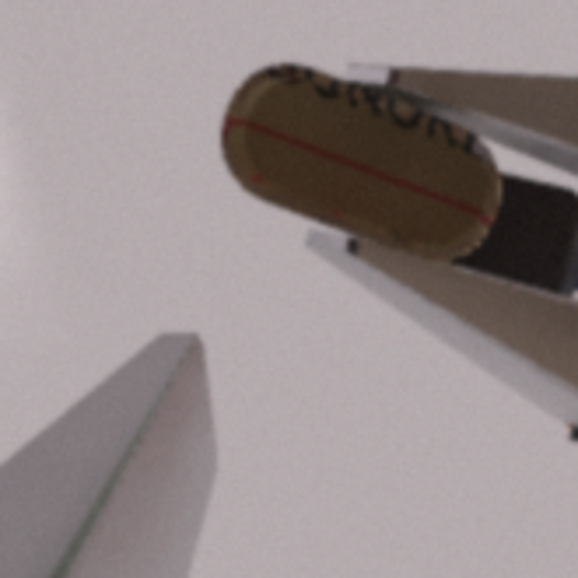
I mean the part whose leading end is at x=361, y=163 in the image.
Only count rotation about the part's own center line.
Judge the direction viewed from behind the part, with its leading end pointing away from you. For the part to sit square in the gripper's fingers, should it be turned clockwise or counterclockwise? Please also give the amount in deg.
Clockwise, 7°

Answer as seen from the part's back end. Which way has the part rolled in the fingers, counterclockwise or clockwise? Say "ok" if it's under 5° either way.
Counterclockwise

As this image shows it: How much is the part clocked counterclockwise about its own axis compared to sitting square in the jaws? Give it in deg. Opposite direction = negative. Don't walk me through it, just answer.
-7
